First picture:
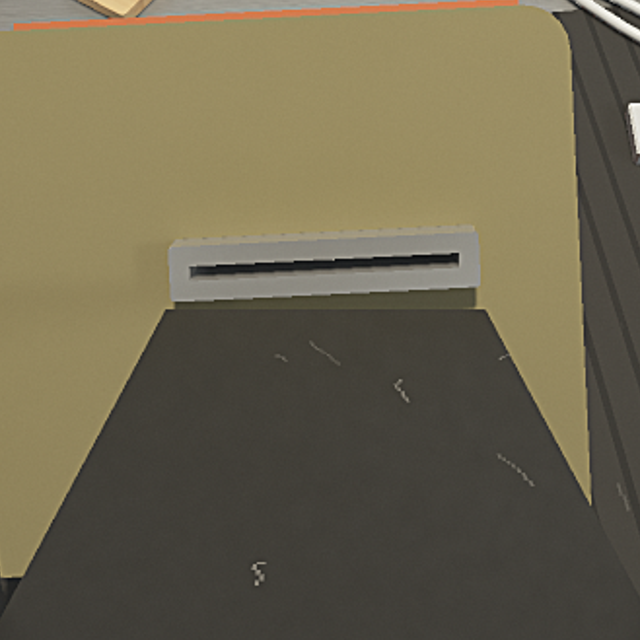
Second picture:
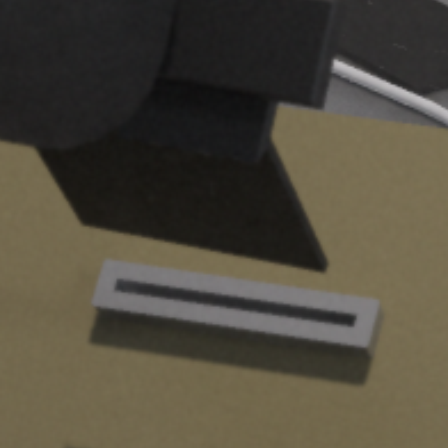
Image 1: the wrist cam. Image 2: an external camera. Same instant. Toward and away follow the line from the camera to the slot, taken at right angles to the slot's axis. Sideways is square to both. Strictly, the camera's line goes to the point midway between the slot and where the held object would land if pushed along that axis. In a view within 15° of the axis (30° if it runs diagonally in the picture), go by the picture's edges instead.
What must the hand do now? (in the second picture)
Twist the held panel 3° counterclockwise, as seen from its back end. Then push it straight in.
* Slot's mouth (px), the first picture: (324, 266)
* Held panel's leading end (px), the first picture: (325, 316)
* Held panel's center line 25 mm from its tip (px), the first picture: (325, 380)
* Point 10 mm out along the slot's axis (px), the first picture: (324, 282)
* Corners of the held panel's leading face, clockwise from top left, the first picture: (165, 309), (485, 308), (485, 323), (165, 323)
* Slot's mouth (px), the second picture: (234, 302)
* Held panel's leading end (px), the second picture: (204, 244)
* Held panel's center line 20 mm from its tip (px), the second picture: (180, 199)
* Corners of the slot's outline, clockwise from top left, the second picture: (117, 278), (357, 314), (353, 327), (113, 290)
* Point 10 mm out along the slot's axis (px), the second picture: (223, 282)
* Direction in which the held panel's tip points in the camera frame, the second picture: [0.14, 0.47, 0.87]
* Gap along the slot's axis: 27.9 mm
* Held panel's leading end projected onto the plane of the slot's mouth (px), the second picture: (235, 303)
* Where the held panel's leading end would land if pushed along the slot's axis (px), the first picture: (325, 267)
